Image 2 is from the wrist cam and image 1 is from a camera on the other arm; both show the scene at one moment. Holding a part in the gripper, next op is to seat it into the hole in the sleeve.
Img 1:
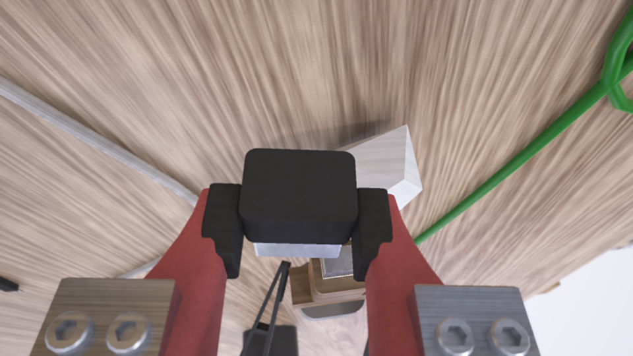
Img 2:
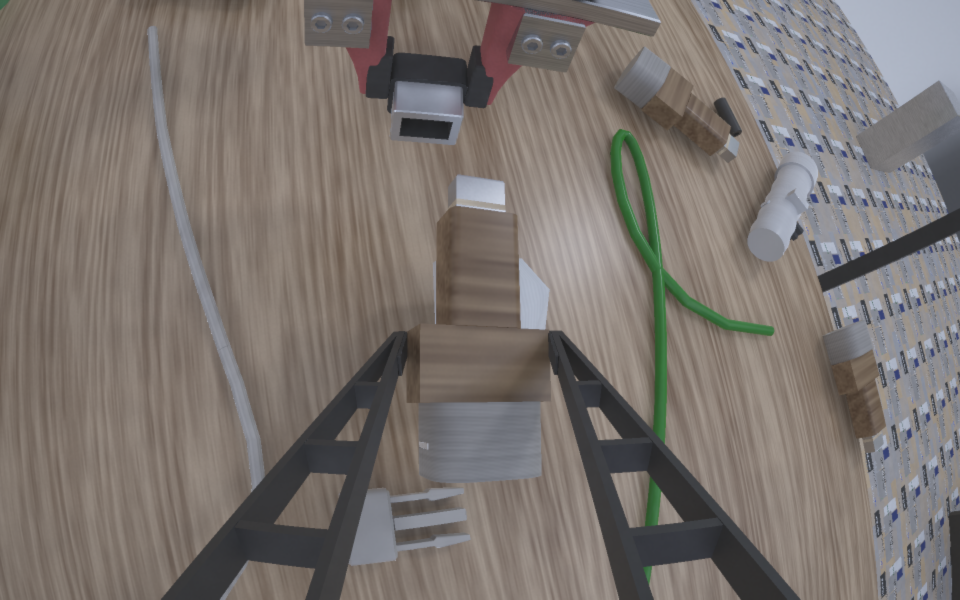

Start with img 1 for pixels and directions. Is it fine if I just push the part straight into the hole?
Not yet. Swing the part's tail end 9° nearer to the camera, pivoting on its leading end. Twist it 9° anticlockwise, as seen from its tail end. Move the part 14.5 mm to the left and 2.6 mm nearer to the camera. Then slide it straight in.

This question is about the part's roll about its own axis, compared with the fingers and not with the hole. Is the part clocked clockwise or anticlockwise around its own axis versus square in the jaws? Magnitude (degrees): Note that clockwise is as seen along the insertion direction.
21° clockwise
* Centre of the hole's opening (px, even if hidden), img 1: (298, 231)
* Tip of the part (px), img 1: (346, 257)
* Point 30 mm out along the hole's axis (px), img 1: (296, 270)
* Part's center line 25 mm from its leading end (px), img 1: (338, 272)
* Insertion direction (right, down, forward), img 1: [0.06, -0.54, -0.84]
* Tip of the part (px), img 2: (476, 182)
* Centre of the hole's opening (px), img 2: (425, 128)
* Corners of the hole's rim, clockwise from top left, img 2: (401, 117), (453, 122), (448, 139), (399, 135)
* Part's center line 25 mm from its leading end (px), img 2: (476, 267)
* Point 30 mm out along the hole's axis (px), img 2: (424, 214)
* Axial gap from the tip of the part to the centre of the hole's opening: 18.3 mm
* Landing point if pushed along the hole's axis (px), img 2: (473, 133)
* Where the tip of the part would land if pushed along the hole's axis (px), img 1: (354, 232)
